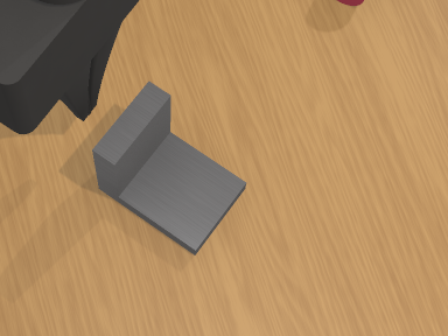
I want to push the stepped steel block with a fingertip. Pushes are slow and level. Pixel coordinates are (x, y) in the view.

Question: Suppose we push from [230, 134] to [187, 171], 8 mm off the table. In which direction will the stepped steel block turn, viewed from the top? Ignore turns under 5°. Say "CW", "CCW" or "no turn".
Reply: CW
